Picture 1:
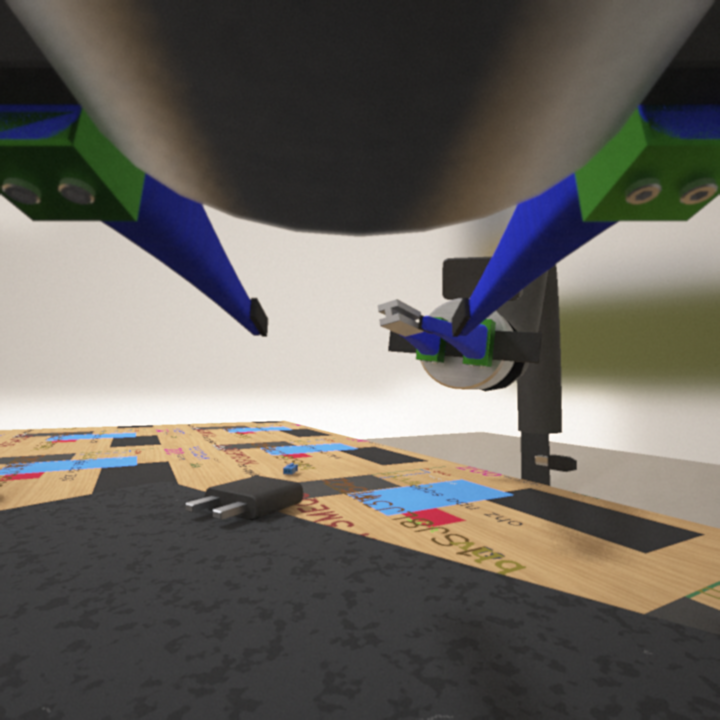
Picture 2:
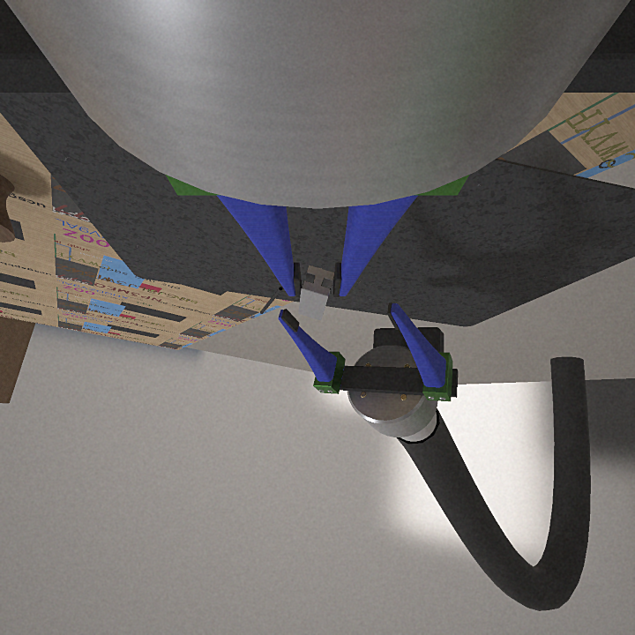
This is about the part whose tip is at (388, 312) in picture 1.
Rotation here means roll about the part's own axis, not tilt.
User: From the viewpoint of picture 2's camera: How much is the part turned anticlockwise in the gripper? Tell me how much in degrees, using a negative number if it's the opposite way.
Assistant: -16

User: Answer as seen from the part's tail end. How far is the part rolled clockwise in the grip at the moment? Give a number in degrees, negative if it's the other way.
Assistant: 16
